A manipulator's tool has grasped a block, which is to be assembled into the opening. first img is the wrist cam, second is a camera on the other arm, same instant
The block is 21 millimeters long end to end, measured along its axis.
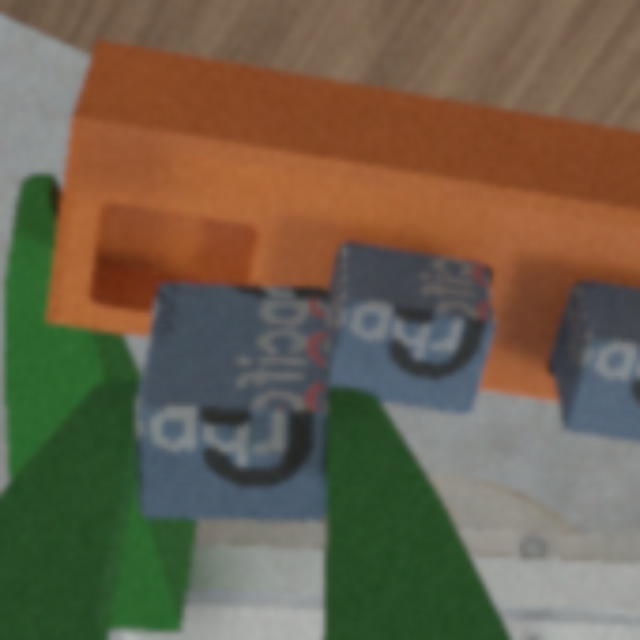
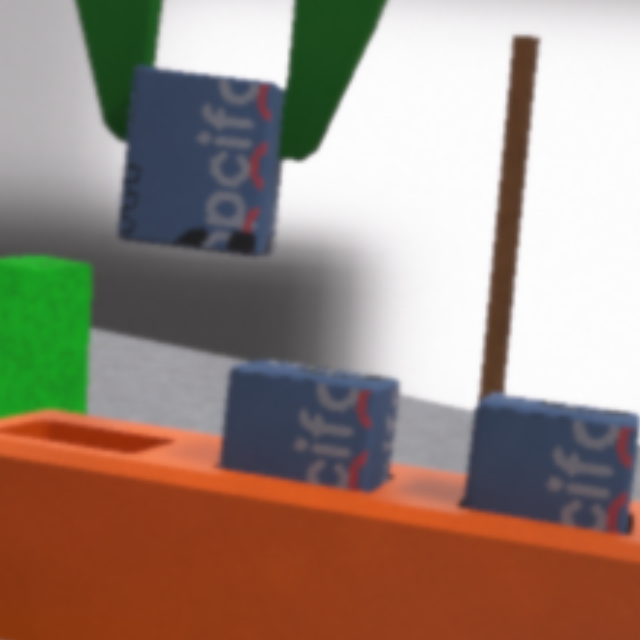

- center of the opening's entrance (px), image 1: [172, 265]
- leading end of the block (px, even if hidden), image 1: [243, 335]
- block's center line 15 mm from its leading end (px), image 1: [235, 426]
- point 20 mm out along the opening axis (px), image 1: [154, 363]
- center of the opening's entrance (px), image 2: [85, 435]
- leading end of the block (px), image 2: [197, 248]
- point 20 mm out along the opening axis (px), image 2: [101, 273]
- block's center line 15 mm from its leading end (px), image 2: [210, 128]
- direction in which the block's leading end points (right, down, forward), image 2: [-0.12, 0.99, 0.10]
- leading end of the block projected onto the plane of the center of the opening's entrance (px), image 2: [176, 438]
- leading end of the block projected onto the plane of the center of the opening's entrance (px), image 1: [255, 217]

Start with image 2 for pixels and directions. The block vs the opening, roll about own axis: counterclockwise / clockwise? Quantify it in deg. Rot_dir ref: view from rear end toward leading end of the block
9° counterclockwise

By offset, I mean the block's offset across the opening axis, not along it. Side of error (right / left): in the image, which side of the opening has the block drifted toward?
Right

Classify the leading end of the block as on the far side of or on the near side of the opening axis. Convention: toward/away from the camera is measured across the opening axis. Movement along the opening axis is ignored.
far side

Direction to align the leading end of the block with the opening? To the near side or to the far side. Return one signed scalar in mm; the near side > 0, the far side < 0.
4.5

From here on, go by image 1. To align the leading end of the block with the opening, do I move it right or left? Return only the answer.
left

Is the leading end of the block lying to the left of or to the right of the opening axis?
right
